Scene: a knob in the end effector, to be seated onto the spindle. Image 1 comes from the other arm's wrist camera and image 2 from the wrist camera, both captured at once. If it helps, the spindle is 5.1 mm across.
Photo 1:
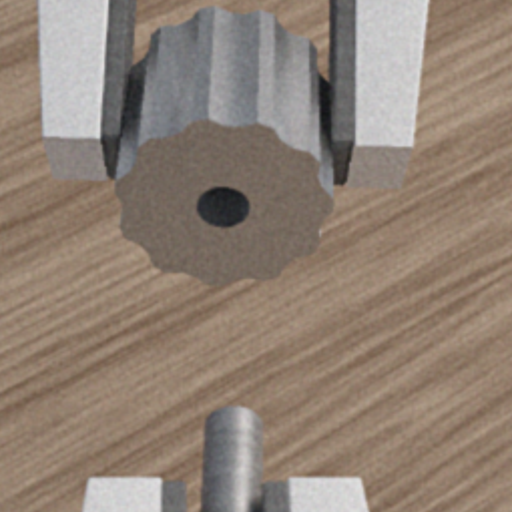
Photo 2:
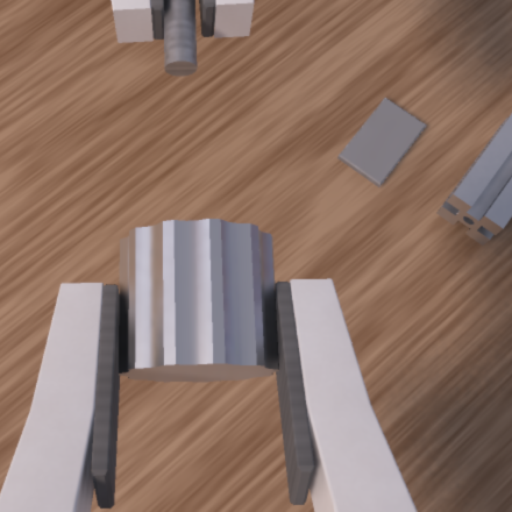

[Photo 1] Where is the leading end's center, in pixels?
(223, 207)
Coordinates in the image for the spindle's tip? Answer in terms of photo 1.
(233, 425)
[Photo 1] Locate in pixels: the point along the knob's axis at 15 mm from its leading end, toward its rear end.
(227, 114)
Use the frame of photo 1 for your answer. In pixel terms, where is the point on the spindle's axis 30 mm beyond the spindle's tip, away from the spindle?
(240, 198)
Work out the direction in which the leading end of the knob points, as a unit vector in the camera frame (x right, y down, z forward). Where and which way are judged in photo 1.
[-0.04, 0.74, -0.67]
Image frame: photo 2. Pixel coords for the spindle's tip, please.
(180, 68)
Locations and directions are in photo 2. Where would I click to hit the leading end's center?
(196, 241)
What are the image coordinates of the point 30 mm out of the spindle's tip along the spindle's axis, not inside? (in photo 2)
(184, 255)
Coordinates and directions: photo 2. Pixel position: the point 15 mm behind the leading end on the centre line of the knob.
(198, 345)
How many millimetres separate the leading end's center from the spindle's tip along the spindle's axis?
28.1 mm
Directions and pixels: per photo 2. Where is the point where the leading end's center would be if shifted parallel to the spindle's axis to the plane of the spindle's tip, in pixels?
(191, 67)
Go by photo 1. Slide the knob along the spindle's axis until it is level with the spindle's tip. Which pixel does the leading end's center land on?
(214, 421)
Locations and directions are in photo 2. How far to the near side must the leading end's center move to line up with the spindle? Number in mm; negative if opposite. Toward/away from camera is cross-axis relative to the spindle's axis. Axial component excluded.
-0.4
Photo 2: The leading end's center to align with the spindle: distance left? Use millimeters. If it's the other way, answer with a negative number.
1.7
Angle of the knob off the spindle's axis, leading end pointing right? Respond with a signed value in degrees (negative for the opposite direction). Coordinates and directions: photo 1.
0
